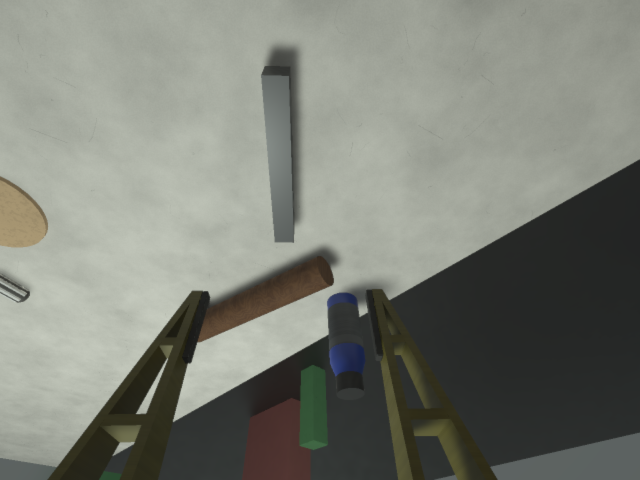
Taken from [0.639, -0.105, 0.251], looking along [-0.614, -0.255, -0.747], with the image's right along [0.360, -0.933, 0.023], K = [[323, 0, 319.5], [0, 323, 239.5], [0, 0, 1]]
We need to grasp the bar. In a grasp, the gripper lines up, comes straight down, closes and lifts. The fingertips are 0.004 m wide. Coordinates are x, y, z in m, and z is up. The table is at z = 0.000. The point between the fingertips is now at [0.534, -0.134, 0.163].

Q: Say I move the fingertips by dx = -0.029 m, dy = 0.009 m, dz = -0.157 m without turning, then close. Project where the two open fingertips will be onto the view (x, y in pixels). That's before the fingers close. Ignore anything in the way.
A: [236, 163] and [316, 163]

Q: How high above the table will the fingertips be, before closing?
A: 0.006 m

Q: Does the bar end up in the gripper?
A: Yes.
